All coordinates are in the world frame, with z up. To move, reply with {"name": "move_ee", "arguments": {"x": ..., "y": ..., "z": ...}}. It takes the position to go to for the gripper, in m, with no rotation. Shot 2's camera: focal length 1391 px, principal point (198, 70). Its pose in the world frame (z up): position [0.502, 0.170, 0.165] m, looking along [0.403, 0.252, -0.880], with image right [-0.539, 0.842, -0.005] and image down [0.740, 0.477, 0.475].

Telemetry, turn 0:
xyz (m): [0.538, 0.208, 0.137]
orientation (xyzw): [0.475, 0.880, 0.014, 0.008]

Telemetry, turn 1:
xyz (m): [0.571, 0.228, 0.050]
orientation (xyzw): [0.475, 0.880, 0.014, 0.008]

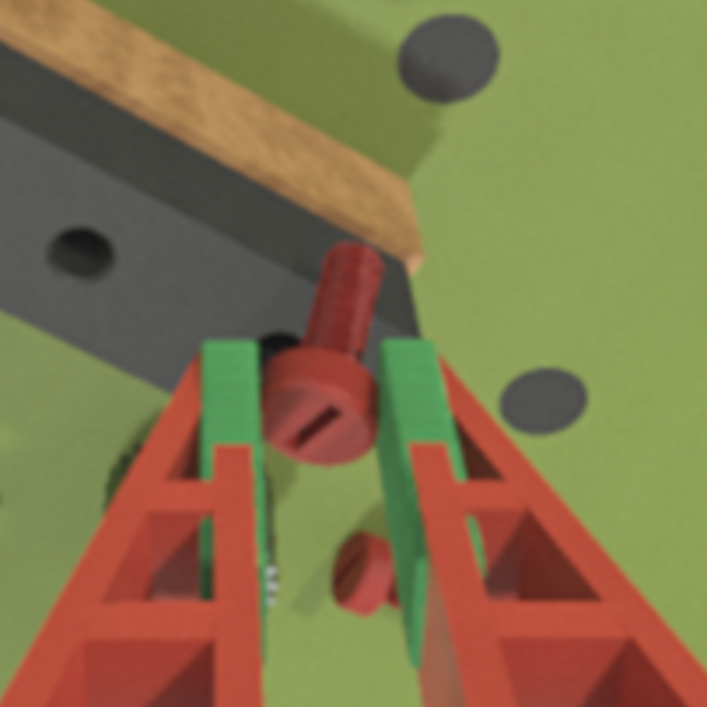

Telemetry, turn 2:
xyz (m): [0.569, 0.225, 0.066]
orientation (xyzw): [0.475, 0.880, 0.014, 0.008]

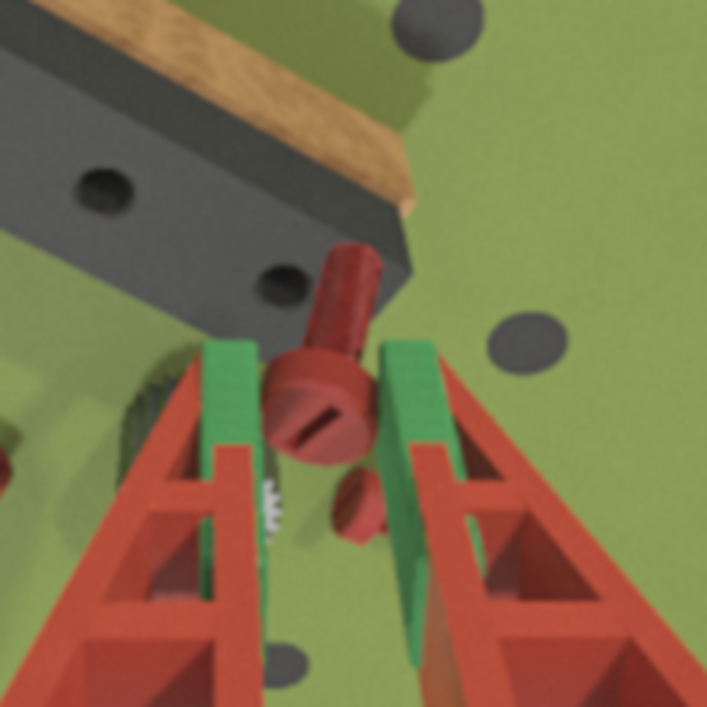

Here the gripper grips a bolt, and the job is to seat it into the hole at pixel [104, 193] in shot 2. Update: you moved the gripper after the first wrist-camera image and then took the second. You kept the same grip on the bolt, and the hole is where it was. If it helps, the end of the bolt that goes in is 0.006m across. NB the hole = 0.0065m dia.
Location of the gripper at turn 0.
[0.538, 0.208, 0.137]
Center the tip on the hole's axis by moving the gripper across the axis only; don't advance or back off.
{"name": "move_ee", "arguments": {"x": 0.587, "y": 0.205, "z": 0.066}}
